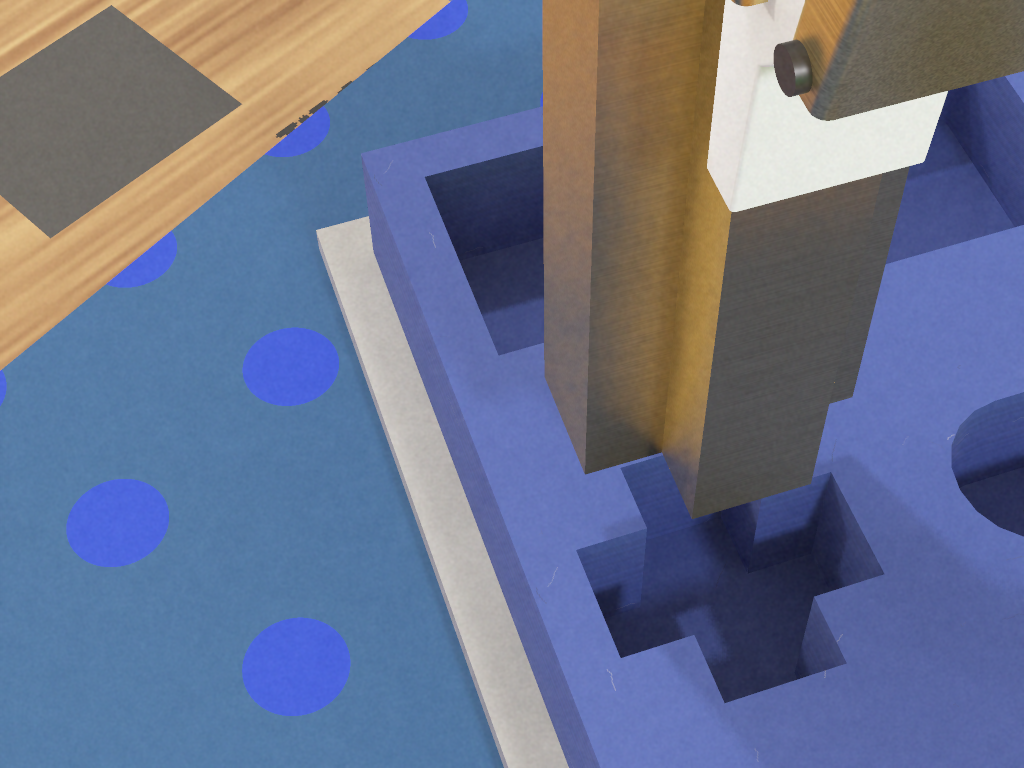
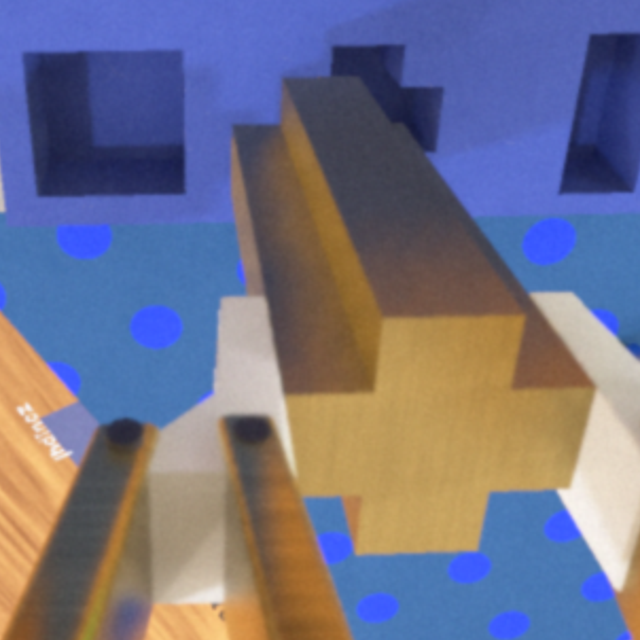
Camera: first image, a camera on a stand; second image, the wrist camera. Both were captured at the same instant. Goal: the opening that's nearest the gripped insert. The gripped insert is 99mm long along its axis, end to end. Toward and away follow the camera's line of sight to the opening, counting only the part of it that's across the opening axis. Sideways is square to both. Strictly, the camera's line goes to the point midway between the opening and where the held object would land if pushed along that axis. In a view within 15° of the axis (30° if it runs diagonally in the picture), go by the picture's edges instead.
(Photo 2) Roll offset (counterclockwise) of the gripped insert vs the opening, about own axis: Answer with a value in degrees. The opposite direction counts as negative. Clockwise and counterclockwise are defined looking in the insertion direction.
-1

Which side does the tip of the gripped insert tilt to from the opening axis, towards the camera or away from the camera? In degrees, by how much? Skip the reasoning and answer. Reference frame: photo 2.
0°

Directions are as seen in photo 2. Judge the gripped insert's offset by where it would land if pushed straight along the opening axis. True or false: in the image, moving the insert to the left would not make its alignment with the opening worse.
False

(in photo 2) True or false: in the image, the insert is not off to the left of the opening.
False

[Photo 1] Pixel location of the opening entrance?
(729, 562)

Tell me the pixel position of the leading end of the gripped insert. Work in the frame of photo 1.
(697, 386)

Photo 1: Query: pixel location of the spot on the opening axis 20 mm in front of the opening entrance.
(740, 493)

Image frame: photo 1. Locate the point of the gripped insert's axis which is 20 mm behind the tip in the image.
(707, 304)

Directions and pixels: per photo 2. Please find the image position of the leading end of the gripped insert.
(315, 157)

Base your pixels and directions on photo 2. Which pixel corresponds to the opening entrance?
(362, 121)

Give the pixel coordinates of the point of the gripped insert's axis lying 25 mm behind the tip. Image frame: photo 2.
(333, 202)

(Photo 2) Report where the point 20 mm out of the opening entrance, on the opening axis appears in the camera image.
(379, 149)

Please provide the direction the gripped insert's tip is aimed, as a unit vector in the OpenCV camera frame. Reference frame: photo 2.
[-0.04, -0.42, 0.91]

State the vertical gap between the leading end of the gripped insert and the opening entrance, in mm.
24.0

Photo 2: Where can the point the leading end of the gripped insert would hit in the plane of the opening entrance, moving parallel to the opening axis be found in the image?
(301, 123)

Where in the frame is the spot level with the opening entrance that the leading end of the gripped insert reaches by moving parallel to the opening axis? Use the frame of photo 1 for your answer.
(687, 473)
